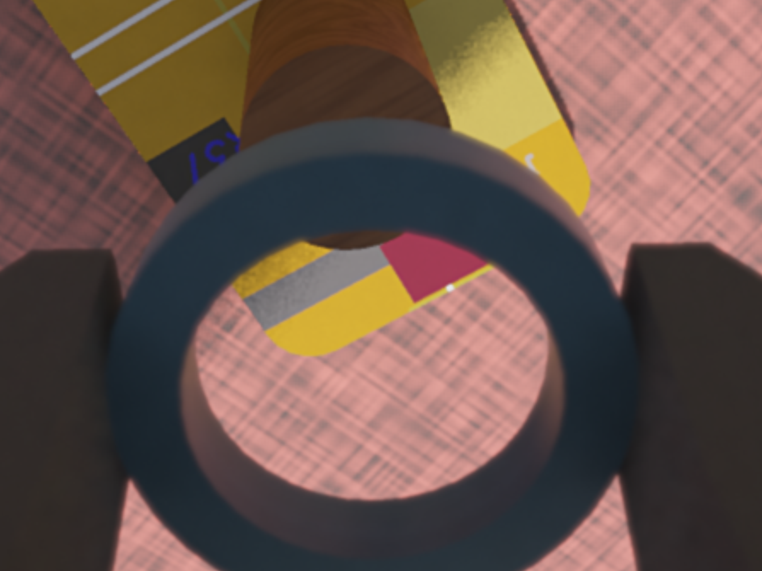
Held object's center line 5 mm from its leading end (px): (372, 390)
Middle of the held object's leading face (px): (371, 354)
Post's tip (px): (347, 152)
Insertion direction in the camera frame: [-0.06, -0.47, 0.88]
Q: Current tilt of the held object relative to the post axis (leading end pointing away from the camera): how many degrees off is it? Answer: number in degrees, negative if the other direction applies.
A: 1
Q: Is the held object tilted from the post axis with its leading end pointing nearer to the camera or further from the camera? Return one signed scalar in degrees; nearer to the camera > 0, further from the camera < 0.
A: -1
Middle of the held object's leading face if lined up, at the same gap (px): (372, 355)
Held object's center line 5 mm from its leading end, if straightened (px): (376, 391)
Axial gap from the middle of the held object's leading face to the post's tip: 43.0 mm
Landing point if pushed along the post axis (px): (346, 151)
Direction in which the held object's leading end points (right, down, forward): [0.00, -0.46, 0.89]
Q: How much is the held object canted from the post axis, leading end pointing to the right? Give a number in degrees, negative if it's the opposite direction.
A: 3
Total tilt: 3°
